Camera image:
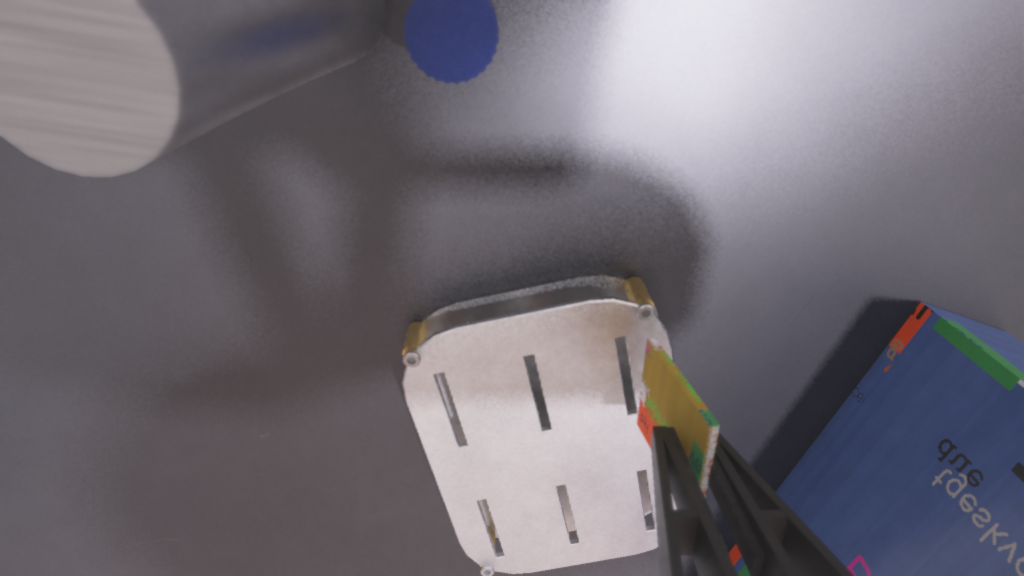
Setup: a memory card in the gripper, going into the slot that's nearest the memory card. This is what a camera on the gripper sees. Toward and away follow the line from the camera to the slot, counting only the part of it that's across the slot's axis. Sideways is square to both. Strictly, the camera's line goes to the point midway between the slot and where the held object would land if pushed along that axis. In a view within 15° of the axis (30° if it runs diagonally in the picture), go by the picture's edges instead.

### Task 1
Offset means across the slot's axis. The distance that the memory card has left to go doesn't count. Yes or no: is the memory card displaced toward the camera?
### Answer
Yes
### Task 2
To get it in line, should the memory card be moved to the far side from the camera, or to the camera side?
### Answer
To the far side from the camera, 2.3 mm.
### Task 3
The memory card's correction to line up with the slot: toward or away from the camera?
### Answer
Away
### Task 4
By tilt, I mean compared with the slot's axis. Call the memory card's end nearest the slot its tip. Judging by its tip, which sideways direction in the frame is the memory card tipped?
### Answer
Left
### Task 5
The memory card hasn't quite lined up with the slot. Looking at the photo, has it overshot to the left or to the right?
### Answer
It has overshot to the right.
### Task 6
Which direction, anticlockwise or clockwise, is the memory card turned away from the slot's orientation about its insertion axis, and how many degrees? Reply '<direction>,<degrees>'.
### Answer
clockwise,13
